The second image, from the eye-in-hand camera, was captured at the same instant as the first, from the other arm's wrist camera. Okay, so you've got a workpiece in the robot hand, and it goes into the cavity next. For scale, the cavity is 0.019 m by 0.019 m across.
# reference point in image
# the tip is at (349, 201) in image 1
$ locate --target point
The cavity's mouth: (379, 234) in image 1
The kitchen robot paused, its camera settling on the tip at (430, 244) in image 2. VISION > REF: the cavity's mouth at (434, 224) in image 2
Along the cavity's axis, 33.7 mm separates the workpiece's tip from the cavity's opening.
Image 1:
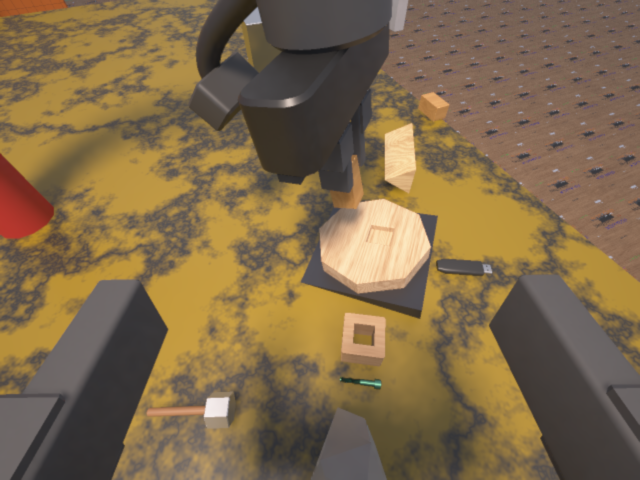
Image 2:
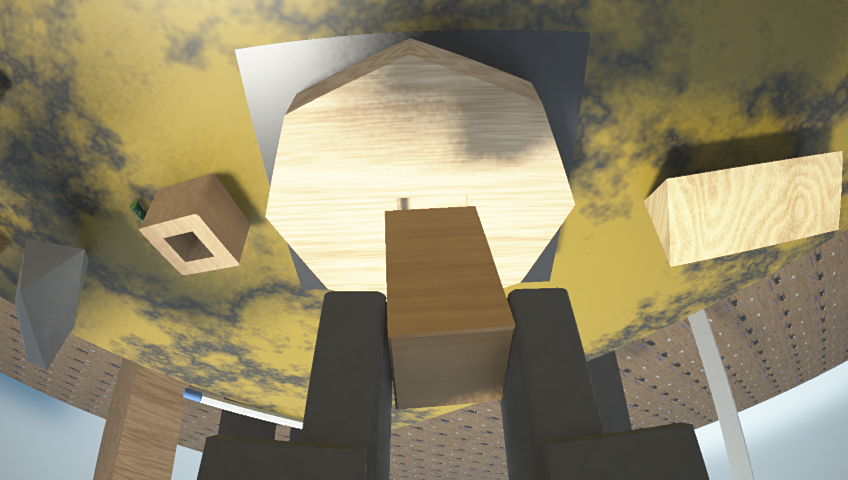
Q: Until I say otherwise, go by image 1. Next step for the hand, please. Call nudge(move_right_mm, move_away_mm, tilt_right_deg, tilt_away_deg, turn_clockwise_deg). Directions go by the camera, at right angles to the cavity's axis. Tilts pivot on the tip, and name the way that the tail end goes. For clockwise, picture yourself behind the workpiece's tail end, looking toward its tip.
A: nudge(22.3, -5.7, 6, -7, -2)
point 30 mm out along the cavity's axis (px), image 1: (379, 207)
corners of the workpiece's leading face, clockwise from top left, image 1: (342, 193), (363, 194), (356, 209), (334, 207)
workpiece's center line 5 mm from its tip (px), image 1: (347, 195)
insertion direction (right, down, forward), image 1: [0.15, 0.63, 0.76]
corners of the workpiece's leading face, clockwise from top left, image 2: (384, 209), (475, 204), (471, 275), (389, 280)
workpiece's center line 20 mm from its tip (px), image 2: (441, 311)
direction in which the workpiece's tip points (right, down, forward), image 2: [-0.09, -0.56, 0.82]
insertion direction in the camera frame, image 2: [-0.02, -0.67, 0.75]
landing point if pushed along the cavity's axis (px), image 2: (428, 157)
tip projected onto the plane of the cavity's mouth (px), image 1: (352, 230)

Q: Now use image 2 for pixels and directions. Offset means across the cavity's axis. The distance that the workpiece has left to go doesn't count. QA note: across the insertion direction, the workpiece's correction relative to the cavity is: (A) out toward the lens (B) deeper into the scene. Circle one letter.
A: B

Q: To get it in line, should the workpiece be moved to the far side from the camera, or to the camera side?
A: To the far side from the camera, 23.0 mm.

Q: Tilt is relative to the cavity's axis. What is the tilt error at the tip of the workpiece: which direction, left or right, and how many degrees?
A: Left, 5°
